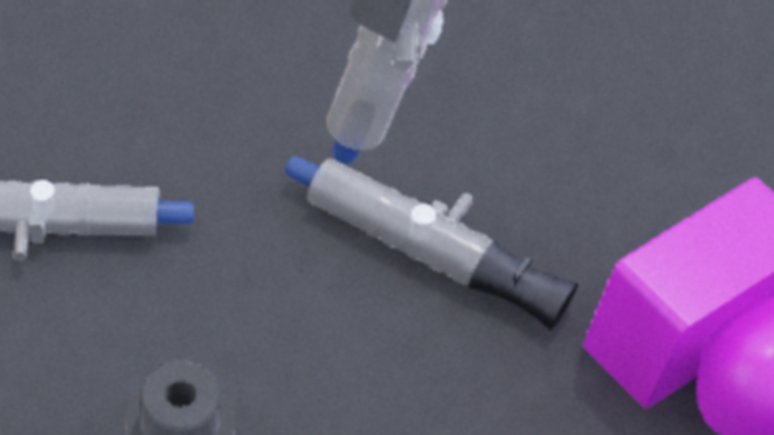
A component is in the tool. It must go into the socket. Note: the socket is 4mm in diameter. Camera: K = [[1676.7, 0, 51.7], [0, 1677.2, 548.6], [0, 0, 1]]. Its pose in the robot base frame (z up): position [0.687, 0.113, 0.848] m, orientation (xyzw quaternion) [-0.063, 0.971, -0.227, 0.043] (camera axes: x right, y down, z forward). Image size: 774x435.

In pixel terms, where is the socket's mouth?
(180, 393)

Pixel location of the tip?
(343, 156)

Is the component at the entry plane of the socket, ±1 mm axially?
no

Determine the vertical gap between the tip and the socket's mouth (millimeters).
10.9 mm

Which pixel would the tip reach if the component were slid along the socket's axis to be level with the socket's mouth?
(335, 207)

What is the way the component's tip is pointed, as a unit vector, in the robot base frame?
[0.17, 0.03, -0.98]

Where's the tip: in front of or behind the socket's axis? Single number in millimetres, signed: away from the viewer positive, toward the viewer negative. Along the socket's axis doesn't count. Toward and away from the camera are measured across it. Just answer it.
32.1

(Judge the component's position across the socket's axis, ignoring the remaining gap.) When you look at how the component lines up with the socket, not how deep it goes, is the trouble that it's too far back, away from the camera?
Yes

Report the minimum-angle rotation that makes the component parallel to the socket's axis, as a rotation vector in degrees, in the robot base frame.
[-2, 10, 0]

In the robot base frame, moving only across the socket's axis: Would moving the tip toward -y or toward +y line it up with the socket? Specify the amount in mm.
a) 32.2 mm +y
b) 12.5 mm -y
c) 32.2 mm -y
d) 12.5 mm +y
a

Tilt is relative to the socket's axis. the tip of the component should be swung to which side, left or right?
right

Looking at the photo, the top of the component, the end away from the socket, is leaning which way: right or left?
right

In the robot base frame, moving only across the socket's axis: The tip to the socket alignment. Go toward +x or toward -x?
+x

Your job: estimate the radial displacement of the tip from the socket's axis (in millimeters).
36.9 mm
